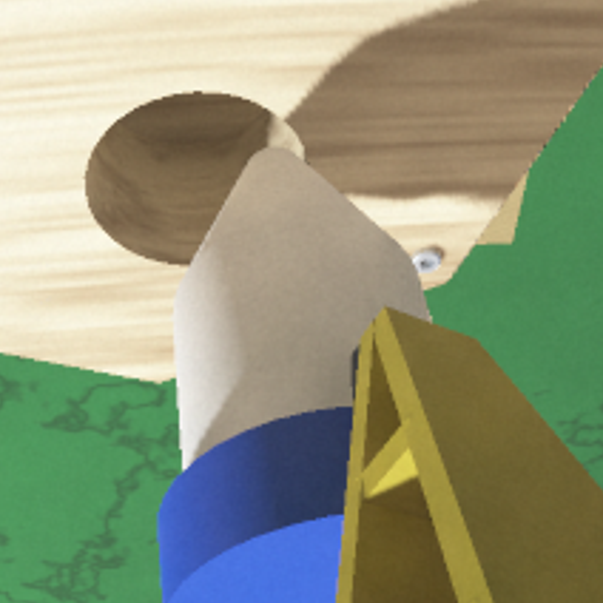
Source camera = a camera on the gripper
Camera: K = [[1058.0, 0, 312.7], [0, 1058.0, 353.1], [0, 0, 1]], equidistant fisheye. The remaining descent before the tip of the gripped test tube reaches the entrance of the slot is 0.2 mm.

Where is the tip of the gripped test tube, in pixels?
(273, 168)

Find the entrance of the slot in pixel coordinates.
(197, 184)

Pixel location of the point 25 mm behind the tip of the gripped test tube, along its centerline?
(296, 302)

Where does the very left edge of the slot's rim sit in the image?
(86, 199)

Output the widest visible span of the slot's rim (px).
224

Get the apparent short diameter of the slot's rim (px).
172

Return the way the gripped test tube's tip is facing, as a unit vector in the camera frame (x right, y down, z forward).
[-0.13, -0.75, 0.65]

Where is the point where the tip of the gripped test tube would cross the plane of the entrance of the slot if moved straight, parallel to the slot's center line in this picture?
(273, 167)

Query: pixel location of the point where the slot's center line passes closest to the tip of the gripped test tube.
(197, 185)

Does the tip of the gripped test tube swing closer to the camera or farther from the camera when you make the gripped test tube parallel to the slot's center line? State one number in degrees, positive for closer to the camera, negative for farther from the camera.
0

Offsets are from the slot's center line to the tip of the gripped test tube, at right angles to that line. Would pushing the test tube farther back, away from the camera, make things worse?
No

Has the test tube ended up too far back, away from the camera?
No

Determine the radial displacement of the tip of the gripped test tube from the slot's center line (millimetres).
10.4
